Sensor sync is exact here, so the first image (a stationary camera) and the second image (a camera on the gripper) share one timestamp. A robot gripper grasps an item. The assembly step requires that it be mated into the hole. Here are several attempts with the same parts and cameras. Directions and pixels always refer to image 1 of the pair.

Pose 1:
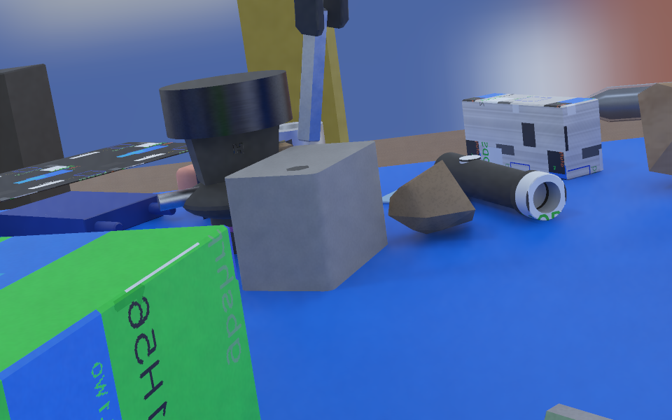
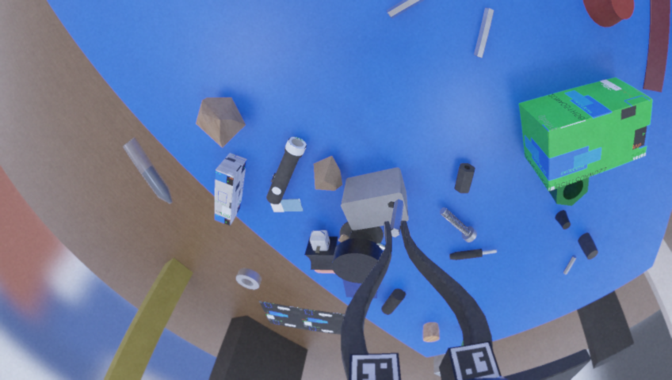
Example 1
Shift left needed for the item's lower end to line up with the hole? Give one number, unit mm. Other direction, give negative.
4.3
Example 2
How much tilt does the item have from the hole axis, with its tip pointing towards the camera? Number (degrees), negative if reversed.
-1
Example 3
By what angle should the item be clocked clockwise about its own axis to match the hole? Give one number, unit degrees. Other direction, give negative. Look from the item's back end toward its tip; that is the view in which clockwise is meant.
-3
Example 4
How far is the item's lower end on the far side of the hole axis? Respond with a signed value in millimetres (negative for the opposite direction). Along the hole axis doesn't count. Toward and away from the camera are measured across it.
-10.2
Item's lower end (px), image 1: (308, 140)

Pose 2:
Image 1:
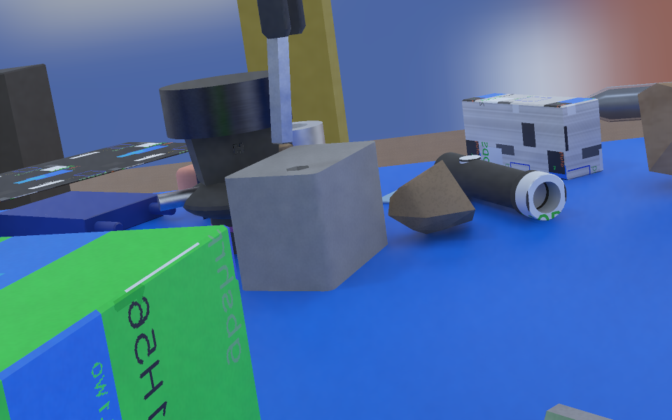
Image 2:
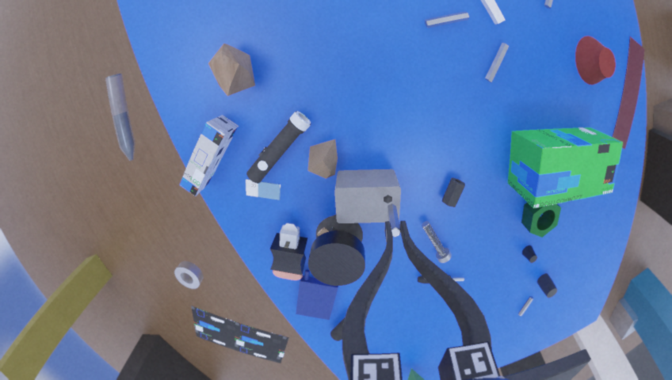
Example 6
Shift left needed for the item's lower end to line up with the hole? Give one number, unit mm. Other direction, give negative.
-3.4
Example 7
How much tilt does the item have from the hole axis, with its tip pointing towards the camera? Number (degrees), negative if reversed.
1
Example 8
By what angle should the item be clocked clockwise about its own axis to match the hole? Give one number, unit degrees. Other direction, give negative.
-4
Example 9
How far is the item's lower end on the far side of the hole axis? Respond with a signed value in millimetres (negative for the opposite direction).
-0.5
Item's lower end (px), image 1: (282, 142)
